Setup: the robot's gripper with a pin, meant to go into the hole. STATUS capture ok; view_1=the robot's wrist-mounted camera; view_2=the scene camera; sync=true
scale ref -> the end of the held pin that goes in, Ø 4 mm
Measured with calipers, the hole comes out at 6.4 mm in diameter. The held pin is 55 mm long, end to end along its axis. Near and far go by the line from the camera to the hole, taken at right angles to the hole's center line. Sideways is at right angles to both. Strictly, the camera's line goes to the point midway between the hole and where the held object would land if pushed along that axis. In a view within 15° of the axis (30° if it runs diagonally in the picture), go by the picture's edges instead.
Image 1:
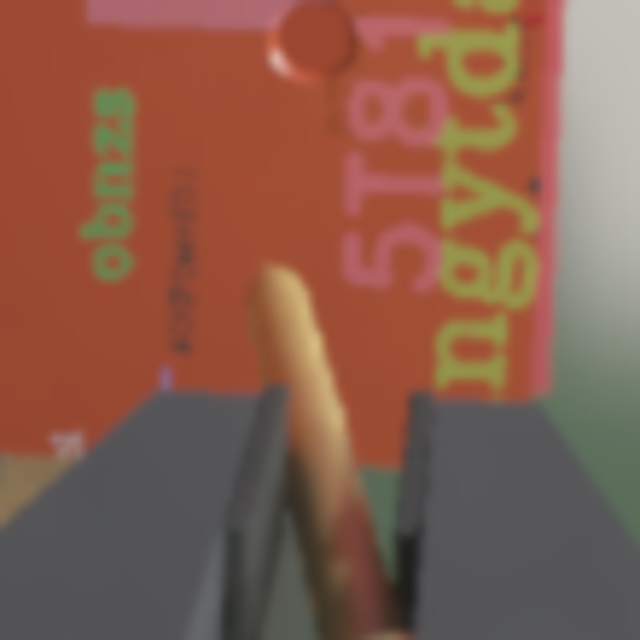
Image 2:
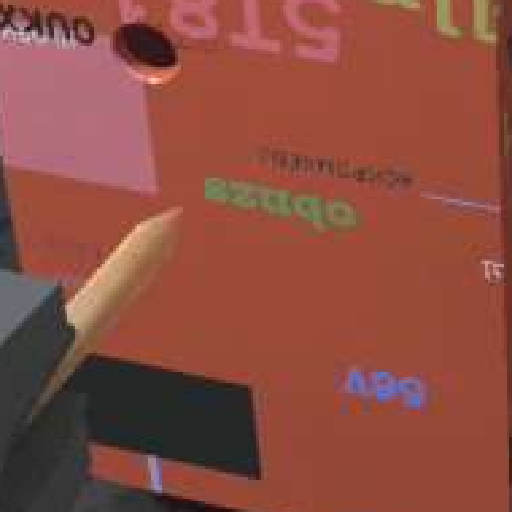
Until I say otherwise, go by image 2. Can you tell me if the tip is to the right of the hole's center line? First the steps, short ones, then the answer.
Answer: Tip at (179, 210), hole at (145, 53)
Gap along the axis ≈ 19.5 mm
Pushed straight in, it lands at (257, 82)
Its miss has a component of 110.3 px right
Scale that way ≈ 10.53 px/mm
Offset = 110.3 / 10.53 = 10.5 mm
Answer: Yes
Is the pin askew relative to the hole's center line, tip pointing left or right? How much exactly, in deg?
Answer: 6° right
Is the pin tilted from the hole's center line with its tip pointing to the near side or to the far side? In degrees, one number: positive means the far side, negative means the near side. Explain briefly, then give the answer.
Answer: Tip at (179, 210)
20 mm back along its center line: (89, 315)
If it were straight, that would be at (93, 354)
The difference has a component of 27.7 px to the near side
At about 7.44 px/mm, that's 27.7 / 7.44 = 3.7 mm
Its tail end leans asin(3.7 / 20) = 11° that way, so its tip points to the far side
Answer: +11
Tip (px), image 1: (266, 266)
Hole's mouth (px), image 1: (312, 40)
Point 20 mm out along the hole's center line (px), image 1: (284, 109)
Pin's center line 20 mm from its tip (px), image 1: (297, 387)
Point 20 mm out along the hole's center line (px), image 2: (61, 182)
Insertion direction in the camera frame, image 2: [0.34, -0.70, 0.63]
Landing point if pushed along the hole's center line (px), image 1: (296, 179)
